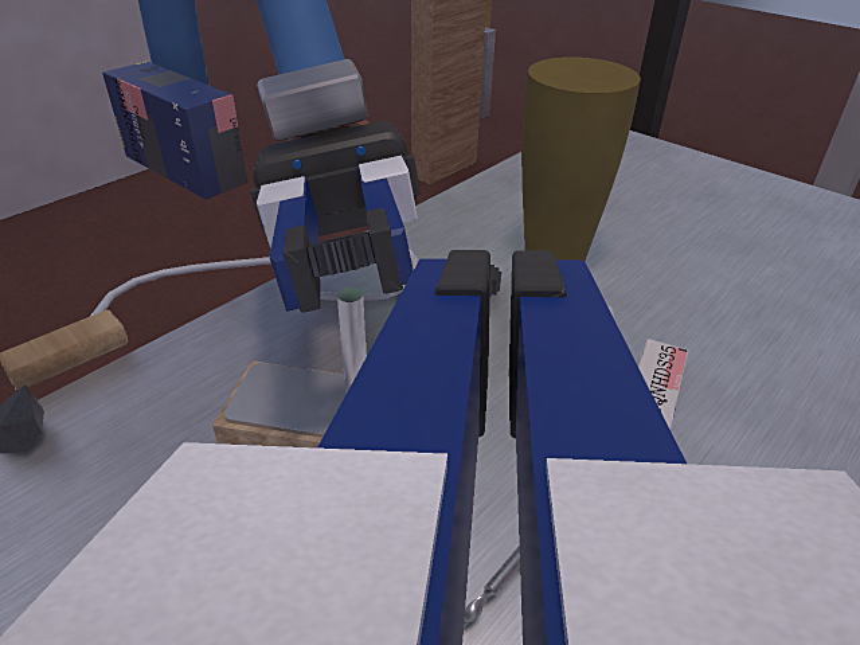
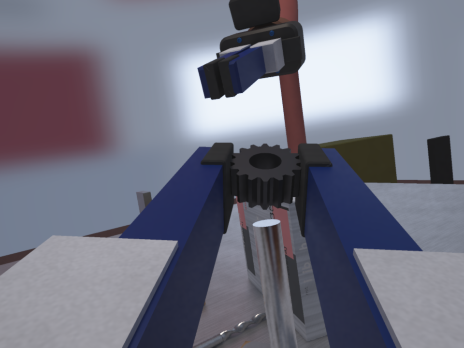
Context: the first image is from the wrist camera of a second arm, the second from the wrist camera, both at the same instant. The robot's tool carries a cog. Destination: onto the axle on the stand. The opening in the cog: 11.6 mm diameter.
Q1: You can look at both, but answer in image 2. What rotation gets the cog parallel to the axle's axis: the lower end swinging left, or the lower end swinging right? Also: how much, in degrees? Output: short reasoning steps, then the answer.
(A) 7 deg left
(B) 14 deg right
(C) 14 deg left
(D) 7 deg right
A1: Lower end at (264, 187)
10 mm back along its center line: (265, 165)
If it were straight, that would be at (260, 161)
The difference has a component of 3.5 px right
At about 2.74 px/mm, that's 3.5 / 2.74 = 1.3 mm
Its tail end leans asin(1.3 / 10) = 7° that way, so its lower end points left
Final answer: D
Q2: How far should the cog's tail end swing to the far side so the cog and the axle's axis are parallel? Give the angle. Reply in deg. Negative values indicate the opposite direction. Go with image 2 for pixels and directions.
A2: 28
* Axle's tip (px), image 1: (350, 294)
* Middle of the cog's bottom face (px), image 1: (345, 268)
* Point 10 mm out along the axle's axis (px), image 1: (348, 274)
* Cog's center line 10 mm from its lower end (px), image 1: (339, 243)
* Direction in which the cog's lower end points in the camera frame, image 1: [0.21, 0.95, 0.21]
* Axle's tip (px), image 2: (266, 222)
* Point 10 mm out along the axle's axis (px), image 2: (262, 197)
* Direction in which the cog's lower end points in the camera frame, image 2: [0.04, 0.83, 0.55]
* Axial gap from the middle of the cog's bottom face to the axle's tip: 13.4 mm
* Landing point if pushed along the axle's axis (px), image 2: (269, 222)
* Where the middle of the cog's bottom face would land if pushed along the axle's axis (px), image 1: (347, 296)
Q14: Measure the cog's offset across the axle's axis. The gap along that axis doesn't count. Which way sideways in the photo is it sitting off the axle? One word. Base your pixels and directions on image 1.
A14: left
